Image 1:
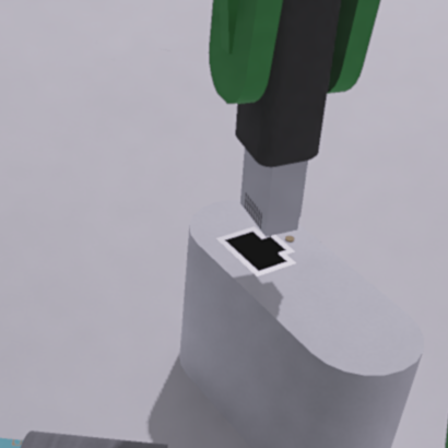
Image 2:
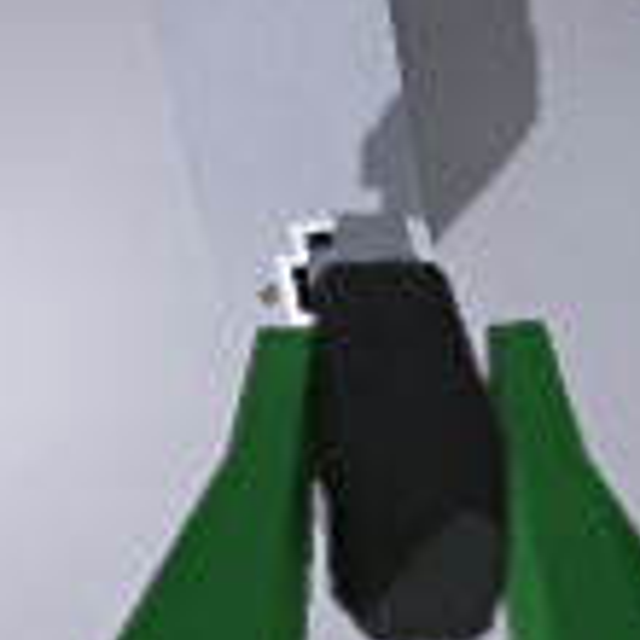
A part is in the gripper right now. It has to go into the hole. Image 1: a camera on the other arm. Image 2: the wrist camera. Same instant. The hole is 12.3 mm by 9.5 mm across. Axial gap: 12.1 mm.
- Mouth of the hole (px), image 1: [255, 250]
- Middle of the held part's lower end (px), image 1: [268, 217]
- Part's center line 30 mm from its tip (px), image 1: [284, 63]
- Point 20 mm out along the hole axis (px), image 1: [267, 162]
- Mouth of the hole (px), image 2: [348, 280]
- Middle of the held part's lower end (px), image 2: [367, 269]
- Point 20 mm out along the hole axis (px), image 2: [351, 361]
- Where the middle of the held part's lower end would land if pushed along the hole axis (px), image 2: [364, 226]
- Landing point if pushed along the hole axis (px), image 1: [260, 269]

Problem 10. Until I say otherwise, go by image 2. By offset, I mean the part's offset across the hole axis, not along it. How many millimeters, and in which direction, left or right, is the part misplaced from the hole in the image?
2 mm, right

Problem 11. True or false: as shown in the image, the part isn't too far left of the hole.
True

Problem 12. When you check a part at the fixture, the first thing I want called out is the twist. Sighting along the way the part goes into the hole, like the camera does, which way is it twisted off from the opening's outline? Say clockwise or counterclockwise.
clockwise

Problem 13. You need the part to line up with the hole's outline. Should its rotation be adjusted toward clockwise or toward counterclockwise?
It should be adjusted toward counterclockwise.

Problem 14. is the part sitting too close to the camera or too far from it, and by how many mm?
too close to the camera, 6 mm

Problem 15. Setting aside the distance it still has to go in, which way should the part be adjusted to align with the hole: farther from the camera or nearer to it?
Farther

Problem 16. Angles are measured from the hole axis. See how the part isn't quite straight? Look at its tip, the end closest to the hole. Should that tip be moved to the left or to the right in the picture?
Right

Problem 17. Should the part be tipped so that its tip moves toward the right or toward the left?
Its tip should move toward the right.
